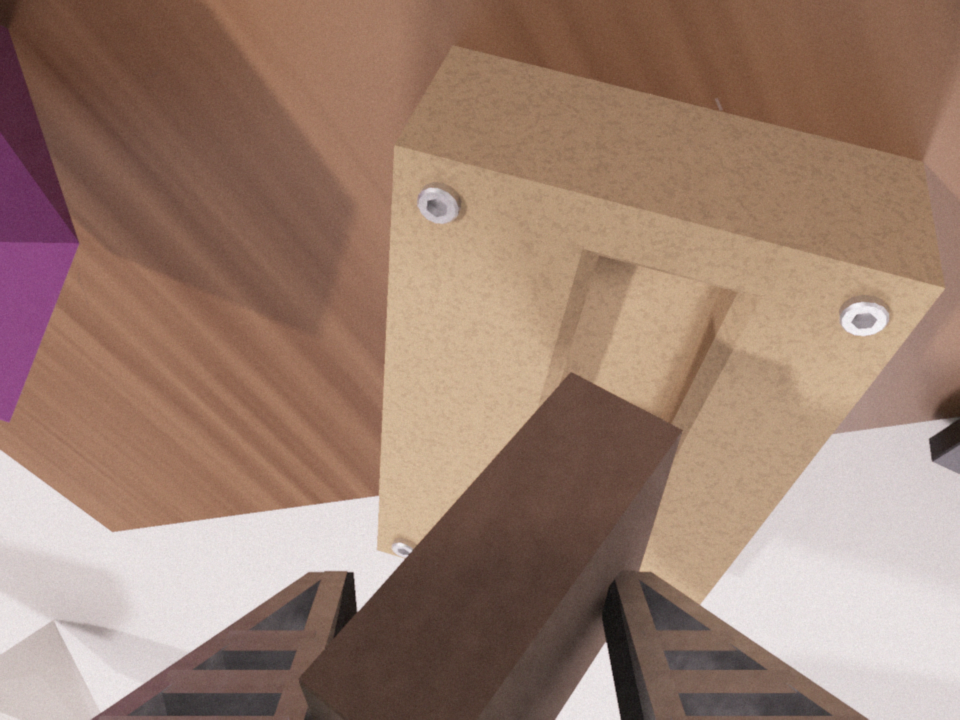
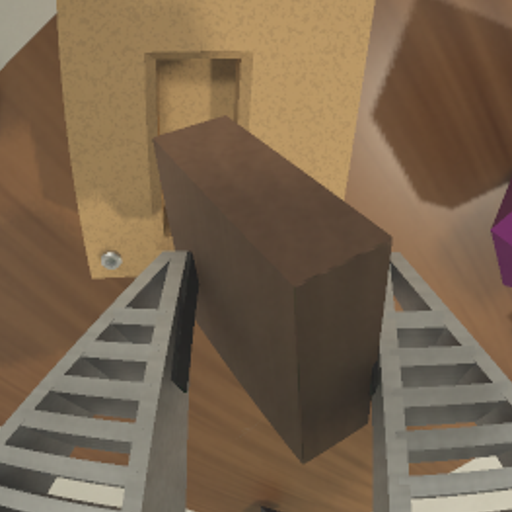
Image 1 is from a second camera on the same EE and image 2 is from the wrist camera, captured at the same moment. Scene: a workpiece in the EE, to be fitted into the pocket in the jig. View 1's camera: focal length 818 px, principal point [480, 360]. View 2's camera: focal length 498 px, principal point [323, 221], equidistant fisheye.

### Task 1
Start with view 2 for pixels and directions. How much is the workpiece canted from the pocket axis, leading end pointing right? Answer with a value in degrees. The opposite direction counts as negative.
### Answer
-21
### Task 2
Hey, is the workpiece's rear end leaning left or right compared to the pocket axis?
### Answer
right
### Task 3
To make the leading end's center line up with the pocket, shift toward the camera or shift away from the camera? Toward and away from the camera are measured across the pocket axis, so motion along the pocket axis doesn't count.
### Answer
toward
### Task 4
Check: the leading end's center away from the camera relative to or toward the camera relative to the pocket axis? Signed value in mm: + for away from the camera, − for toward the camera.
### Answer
2.6
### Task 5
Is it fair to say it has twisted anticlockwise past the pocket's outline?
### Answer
Yes
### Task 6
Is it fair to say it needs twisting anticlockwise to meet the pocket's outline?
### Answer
No
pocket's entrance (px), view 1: [621, 395]
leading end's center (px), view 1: [603, 502]
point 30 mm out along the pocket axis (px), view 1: [580, 610]
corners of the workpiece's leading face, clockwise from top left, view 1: [571, 370], [683, 429], [628, 607], [546, 555]
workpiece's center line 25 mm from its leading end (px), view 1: [468, 685]
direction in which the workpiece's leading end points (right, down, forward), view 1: [0.59, -0.59, 0.55]
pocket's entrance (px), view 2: [198, 159]
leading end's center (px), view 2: [203, 222]
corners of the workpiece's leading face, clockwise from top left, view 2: [152, 137], [225, 114], [244, 286], [188, 311]
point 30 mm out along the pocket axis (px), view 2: [207, 252]
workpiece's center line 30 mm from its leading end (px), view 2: [304, 335]
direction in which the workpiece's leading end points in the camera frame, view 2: [-0.59, -0.48, 0.65]
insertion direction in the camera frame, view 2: [-0.26, -0.56, 0.79]
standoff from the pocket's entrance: 18.2 mm
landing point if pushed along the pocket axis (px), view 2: [198, 171]
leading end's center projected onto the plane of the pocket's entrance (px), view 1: [626, 382]
